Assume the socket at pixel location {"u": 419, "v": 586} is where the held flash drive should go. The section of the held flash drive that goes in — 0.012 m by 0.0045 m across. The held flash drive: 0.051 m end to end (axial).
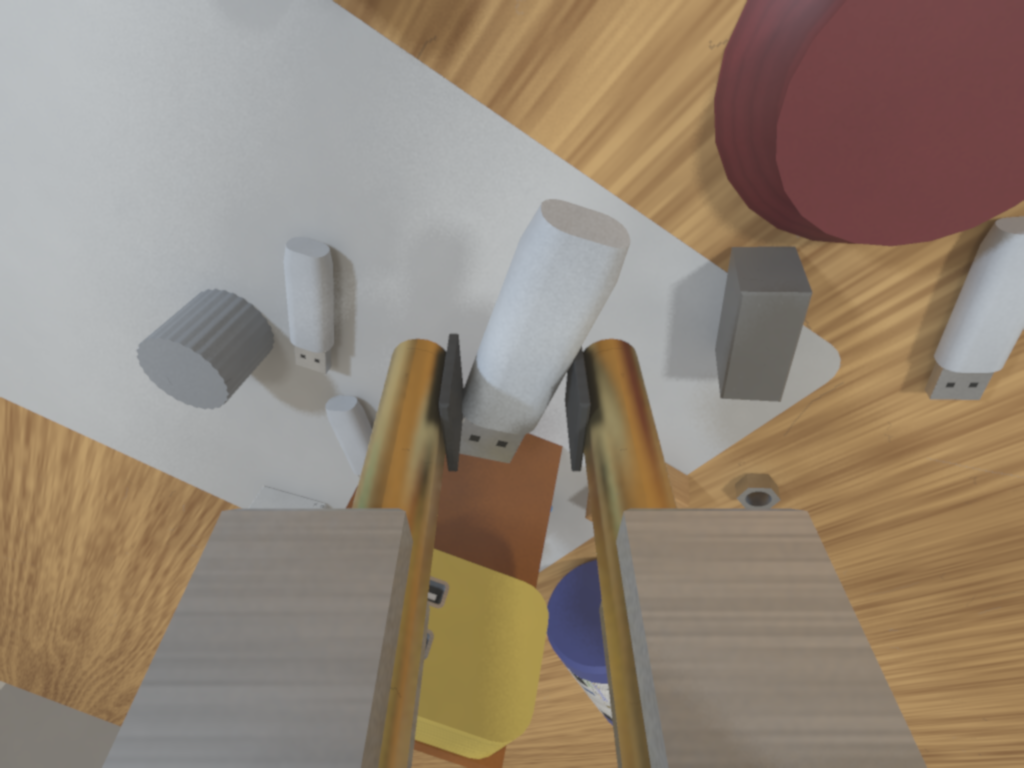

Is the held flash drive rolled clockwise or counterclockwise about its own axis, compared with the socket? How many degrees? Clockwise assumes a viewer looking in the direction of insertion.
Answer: 12 deg counterclockwise

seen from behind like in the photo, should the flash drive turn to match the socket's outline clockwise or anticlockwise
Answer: clockwise

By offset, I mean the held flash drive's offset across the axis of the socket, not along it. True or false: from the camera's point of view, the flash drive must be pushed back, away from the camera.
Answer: False

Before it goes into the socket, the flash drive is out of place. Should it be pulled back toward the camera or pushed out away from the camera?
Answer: Pulled back

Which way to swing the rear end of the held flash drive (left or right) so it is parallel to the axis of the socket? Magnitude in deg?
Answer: 0 deg

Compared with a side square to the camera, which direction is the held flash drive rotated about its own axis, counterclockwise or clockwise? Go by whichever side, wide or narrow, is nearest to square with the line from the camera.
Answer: Counterclockwise
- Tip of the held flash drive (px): (480, 449)
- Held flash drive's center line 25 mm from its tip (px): (521, 361)
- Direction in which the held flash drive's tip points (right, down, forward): [-0.31, 0.66, 0.68]
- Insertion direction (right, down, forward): [-0.31, 0.66, 0.69]
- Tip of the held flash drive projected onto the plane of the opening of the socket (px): (430, 558)
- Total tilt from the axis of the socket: 0 deg
